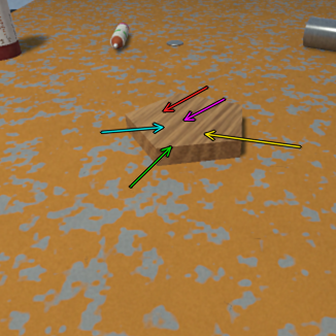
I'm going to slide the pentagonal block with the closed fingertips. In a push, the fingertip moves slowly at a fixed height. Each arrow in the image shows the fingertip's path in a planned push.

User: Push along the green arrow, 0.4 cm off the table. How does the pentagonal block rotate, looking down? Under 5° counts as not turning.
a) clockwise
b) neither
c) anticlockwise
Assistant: b
